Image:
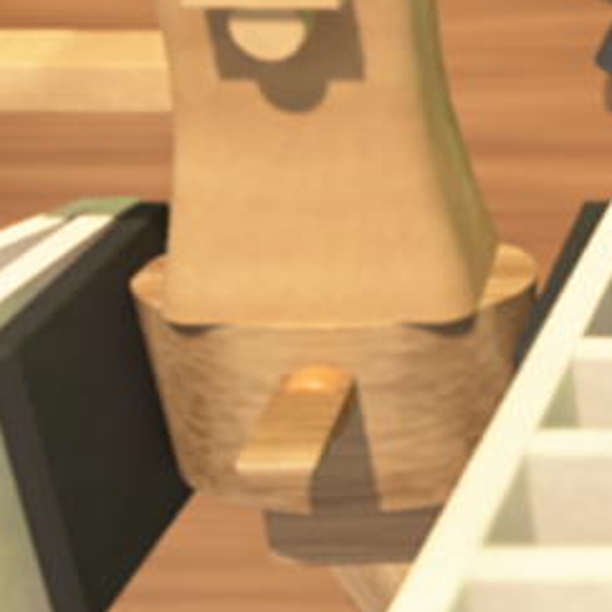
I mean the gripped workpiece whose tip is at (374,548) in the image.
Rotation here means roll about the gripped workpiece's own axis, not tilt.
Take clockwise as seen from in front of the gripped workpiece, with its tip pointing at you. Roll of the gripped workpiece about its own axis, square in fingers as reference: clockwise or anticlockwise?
clockwise
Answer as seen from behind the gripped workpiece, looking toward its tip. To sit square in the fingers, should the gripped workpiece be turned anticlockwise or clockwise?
clockwise
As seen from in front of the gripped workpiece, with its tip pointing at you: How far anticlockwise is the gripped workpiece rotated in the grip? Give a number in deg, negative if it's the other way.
-5
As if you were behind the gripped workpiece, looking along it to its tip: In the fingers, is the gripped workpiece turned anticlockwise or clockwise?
anticlockwise
